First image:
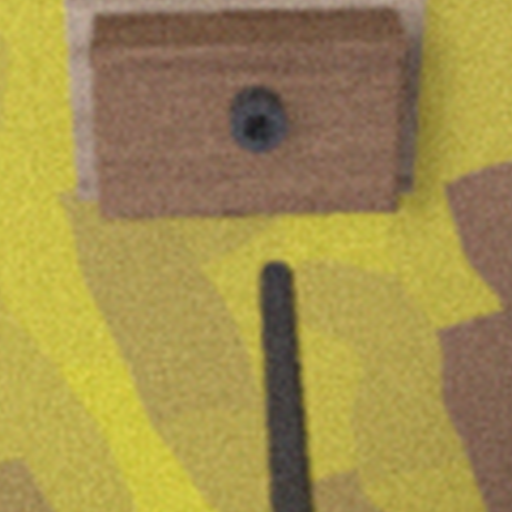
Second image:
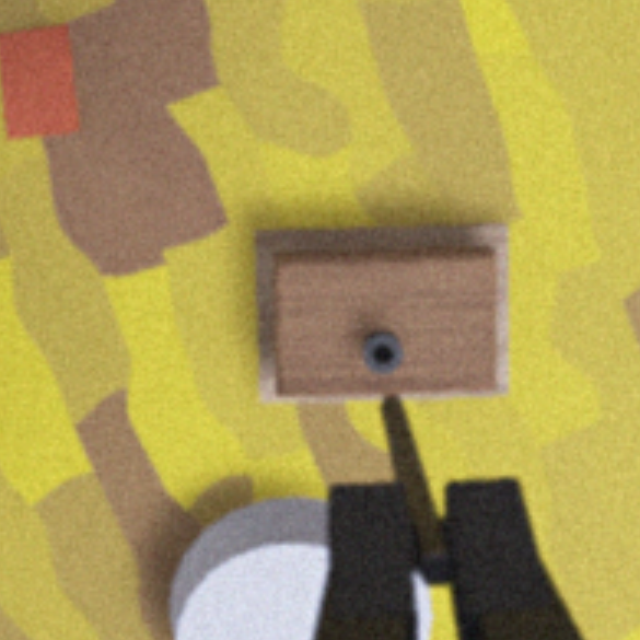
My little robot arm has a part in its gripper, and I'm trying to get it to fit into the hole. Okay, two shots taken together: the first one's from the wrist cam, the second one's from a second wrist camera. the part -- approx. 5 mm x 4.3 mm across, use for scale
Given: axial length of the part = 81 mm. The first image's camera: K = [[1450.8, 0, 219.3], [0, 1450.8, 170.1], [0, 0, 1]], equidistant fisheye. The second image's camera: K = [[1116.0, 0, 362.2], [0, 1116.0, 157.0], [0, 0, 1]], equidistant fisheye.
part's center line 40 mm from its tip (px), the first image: [290, 475]
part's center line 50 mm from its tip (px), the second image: [414, 488]
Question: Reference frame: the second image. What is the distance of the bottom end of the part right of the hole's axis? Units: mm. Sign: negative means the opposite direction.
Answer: -0.1
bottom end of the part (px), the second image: [391, 405]
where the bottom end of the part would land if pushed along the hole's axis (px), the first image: [259, 122]
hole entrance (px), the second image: [383, 354]
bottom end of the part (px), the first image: [275, 271]
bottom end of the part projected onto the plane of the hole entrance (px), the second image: [382, 359]
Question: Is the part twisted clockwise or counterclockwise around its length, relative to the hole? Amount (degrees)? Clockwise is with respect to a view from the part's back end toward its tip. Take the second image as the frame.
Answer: Can't tell exactly from this view: somewhere between 12.0 degrees clockwise and 23.0 degrees counterclockwise. I'd look again from closer, or from another side.
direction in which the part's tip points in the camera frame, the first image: [-0.01, -0.52, 0.85]
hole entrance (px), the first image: [258, 128]
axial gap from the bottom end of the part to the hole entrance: 41.3 mm
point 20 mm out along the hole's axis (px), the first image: [265, 194]
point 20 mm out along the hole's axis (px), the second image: [387, 374]
